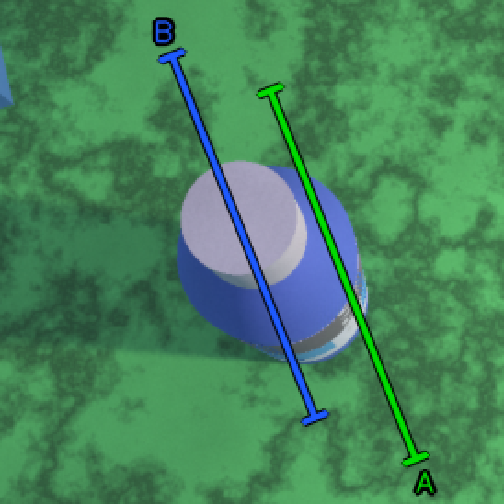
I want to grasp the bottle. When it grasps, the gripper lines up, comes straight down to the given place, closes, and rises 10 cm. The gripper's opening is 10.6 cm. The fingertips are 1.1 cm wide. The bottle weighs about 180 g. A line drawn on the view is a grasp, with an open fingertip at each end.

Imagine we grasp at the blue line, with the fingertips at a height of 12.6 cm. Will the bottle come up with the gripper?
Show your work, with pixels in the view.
Open fingertips: [172, 55] and [314, 417]
Way in: clear.
The fingers overlap it by 2.3 cm from their tips.
Width at the pads: 2.7 cm
Once gripped, the pads press on it head-on.
Weight: about 180 g
Center of mass: [284, 275], 0.3 cm horizontally from the middle of where it's gripped
The pads can hold that.
Answer: Yes.
